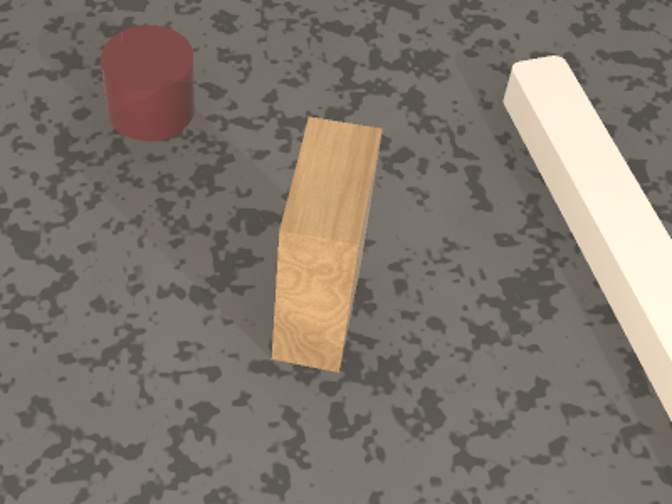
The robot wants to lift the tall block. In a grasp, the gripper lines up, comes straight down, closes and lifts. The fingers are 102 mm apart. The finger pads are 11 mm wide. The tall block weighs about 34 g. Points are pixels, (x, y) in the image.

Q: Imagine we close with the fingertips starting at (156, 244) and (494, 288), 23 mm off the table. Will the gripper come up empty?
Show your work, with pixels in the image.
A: Way in: clear.
The fingers overlap it by 42 mm from their tips.
Width at the pads: 21 mm
Once gripped, the pads press on it head-on.
Weight: about 34 g
Center of mass: (324, 249), 1 mm horizontally from the middle of where it's gripped
The pads can hold that.
Answer: No.
